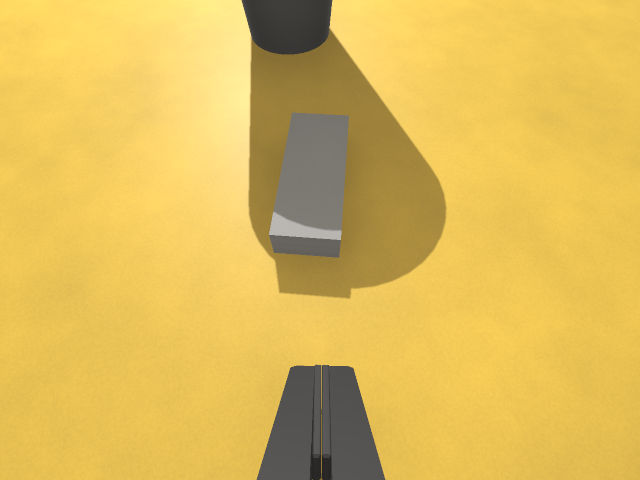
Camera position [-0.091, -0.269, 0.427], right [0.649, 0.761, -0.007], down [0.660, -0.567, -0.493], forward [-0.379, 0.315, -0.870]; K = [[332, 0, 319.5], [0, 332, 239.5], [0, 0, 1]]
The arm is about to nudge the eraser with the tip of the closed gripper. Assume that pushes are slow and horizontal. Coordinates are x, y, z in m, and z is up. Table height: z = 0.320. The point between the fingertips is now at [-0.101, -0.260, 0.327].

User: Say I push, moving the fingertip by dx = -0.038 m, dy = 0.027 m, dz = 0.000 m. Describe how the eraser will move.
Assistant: It slides along with almost no turn.

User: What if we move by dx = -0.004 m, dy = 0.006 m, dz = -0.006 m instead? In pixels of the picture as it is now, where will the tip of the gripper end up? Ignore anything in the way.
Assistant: [327, 353]

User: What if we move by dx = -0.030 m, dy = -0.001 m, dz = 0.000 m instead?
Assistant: [257, 297]

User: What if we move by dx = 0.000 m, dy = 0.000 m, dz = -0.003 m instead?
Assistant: [321, 375]
